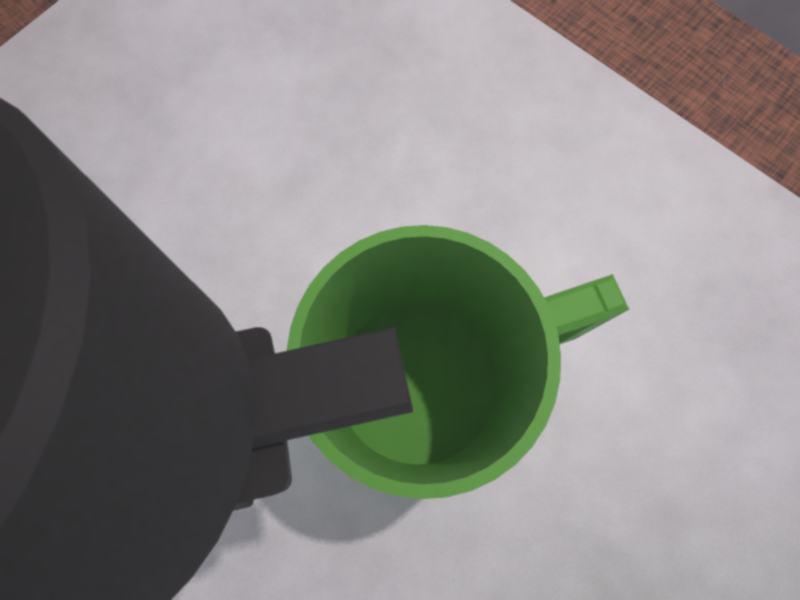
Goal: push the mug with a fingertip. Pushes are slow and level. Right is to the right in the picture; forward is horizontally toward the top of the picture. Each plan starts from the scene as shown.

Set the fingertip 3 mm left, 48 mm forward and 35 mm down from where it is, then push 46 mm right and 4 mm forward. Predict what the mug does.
It slides, and turns clockwise by about 30° (seen from above).

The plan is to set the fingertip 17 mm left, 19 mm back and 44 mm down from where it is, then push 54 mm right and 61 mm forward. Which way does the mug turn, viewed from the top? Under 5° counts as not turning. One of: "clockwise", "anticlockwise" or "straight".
clockwise
